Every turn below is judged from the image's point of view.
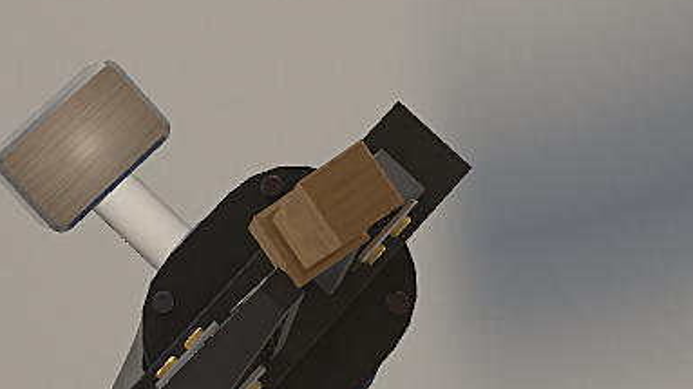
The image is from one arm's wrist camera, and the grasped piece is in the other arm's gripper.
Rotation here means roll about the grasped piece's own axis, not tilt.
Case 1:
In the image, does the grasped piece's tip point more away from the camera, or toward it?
Toward

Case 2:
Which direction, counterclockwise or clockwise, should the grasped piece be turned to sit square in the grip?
Counterclockwise

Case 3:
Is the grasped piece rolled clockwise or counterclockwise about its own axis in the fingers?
Clockwise
